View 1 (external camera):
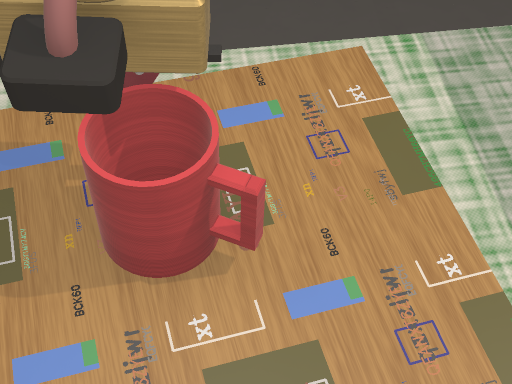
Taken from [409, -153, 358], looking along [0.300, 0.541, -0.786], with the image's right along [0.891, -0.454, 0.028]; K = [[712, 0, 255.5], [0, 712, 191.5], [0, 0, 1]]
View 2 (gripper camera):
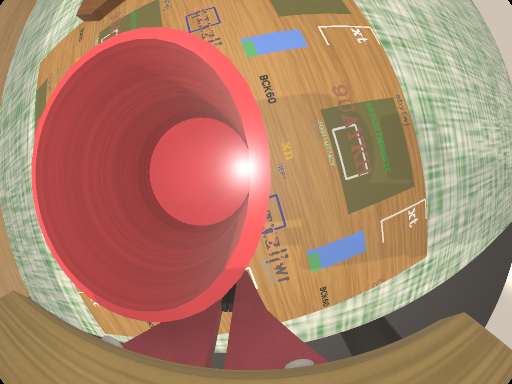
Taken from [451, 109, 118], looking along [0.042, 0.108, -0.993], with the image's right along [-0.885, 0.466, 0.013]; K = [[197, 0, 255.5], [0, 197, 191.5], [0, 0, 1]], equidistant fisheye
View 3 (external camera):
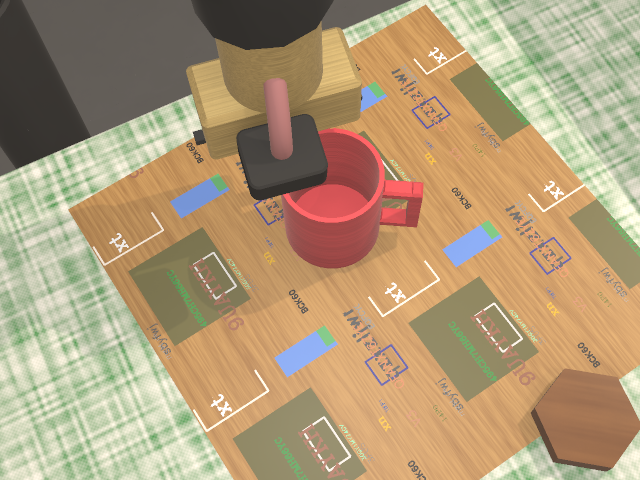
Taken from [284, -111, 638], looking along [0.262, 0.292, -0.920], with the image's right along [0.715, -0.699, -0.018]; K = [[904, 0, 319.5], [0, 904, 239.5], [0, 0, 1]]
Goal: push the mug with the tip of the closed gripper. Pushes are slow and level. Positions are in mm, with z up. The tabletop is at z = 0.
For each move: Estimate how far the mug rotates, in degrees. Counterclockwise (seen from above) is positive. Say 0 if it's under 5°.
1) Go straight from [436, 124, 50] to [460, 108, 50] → 0
